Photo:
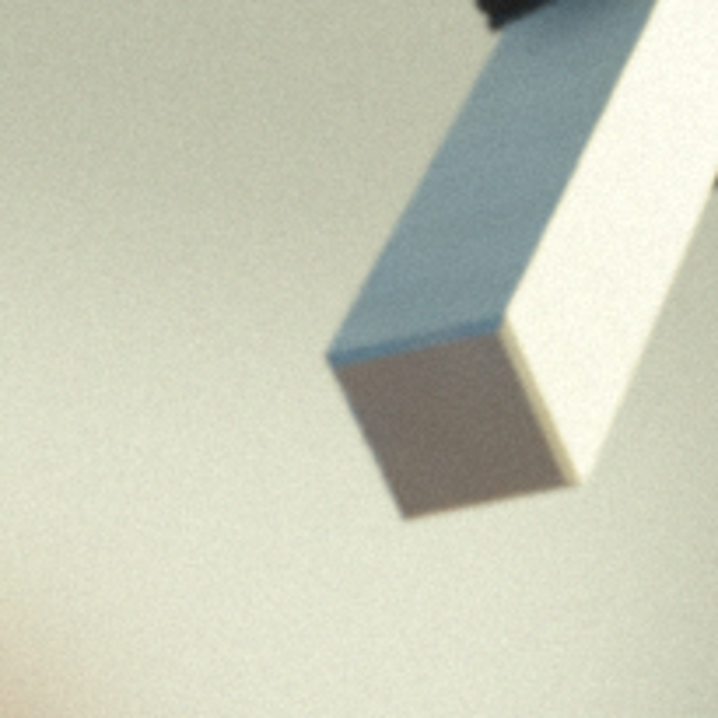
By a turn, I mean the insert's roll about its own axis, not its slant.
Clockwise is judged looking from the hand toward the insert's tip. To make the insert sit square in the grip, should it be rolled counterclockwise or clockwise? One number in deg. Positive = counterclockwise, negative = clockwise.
-14
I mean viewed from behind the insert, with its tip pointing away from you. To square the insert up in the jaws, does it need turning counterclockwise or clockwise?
Clockwise
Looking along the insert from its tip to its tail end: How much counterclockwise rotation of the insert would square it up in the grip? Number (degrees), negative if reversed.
+14
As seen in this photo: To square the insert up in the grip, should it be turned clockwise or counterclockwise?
Counterclockwise
